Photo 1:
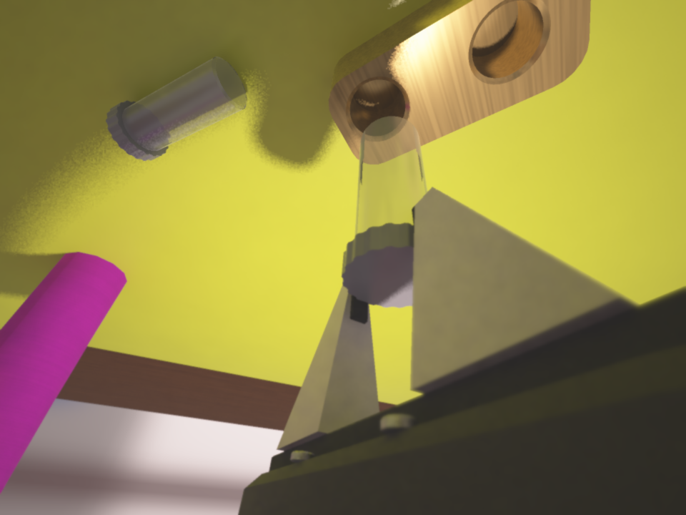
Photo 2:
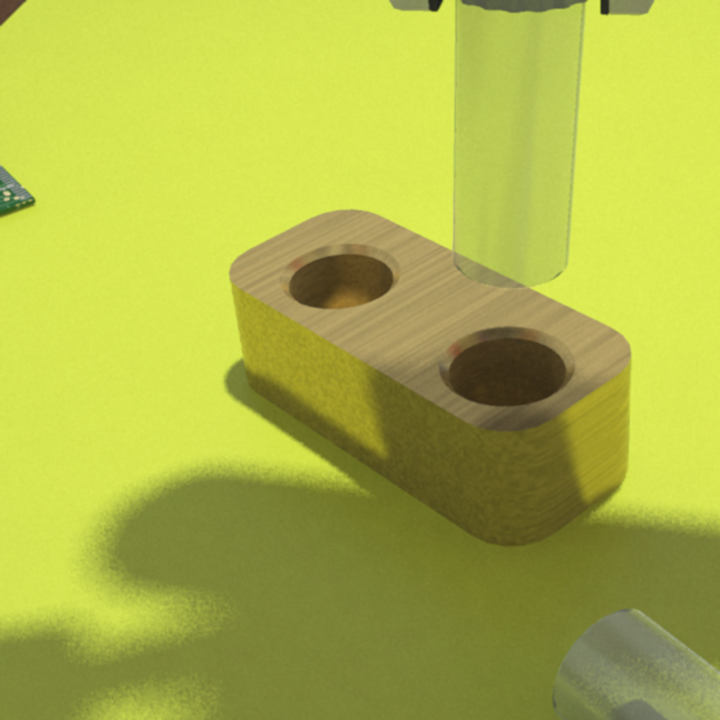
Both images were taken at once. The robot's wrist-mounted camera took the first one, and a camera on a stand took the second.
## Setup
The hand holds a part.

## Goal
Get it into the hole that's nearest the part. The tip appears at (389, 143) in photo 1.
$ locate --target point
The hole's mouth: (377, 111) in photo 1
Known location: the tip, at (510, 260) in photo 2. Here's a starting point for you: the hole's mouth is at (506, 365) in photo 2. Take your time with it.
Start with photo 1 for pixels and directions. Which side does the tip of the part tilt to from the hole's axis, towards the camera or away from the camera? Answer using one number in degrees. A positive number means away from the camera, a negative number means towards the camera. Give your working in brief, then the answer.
If it were straight, the part would be seen about 29° from end-on
It's seen about 32° from end-on
Its tail end leans 32 - 29 = 3° away from the camera, so its tip points towards the camera
Final answer: -3

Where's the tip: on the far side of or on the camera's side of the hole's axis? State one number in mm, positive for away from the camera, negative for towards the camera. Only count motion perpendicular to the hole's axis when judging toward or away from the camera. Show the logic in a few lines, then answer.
Photo 1: tip at (389, 143), hole at (377, 111)
Photo 2: tip at (510, 260), hole at (506, 365)
Let g be the gap along the axis, d the offset away from photo 1's camera, and s the offset to the right in photo 1
s ≈ 3.8 mm
In photo 1 it looks 12.5 mm out along the axis: 0.4 g + 0.92 d - 0.03 s = 12.5
In photo 2 it looks 21.8 mm out along the axis: 0.81 g + 0.27 d + 0.53 s = 21.8
Solving: g = 23.2 mm, d = 3.6 mm
Final answer: +3.6
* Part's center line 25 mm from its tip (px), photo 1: (391, 181)
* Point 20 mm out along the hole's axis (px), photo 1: (379, 132)
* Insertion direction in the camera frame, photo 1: [0.04, -0.75, 0.66]
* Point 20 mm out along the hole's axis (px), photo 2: (503, 287)
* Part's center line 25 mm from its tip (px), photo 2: (514, 153)
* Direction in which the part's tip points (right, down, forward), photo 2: [0.03, 0.81, 0.59]
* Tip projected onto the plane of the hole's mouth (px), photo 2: (513, 351)
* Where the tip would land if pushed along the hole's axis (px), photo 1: (386, 118)

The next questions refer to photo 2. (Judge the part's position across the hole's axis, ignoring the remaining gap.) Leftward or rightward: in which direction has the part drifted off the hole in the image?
Rightward

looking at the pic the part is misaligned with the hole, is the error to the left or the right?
to the right
